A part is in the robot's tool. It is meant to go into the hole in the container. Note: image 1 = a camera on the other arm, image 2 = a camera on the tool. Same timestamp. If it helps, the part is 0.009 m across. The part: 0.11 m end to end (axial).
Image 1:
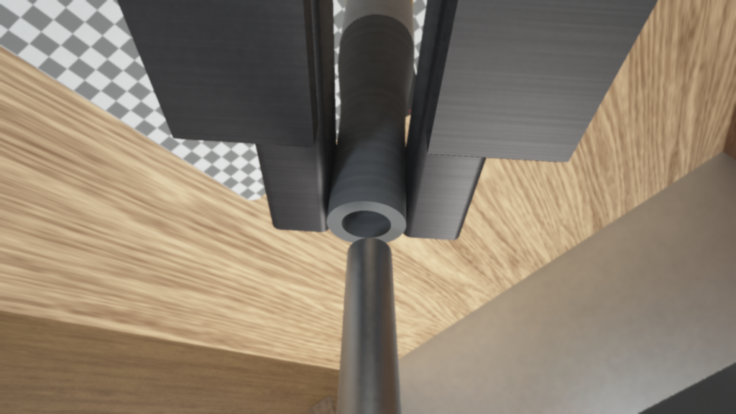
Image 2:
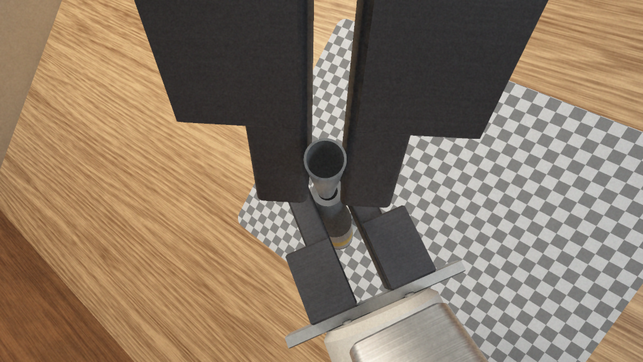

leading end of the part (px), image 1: (369, 254)
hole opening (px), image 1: (366, 224)
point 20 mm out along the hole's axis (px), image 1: (360, 313)
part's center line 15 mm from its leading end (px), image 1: (369, 315)
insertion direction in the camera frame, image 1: [0.05, -0.81, 0.58]
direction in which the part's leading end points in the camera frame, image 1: [0.00, -0.61, 0.79]
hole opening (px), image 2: (327, 190)
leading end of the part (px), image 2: (326, 189)
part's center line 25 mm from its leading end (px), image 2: (326, 186)
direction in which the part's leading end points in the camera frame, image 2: [0.01, 0.08, 1.00]
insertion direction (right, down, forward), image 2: [0.10, 0.36, 0.93]
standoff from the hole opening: 8 mm
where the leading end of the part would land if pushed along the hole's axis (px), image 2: (327, 195)
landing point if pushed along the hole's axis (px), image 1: (371, 219)
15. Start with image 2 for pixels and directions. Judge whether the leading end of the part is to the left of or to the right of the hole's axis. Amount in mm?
1 mm left
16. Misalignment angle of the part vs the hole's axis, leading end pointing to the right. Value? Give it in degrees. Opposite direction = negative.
-1
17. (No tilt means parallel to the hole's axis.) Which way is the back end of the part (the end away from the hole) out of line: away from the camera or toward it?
Toward it
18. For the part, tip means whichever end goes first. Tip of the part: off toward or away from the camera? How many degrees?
Away, 17°
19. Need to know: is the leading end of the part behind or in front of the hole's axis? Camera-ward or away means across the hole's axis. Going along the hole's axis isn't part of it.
in front
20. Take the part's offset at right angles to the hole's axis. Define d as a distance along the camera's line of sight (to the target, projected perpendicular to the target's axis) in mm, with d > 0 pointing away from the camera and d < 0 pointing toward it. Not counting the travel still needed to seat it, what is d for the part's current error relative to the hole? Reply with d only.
-2
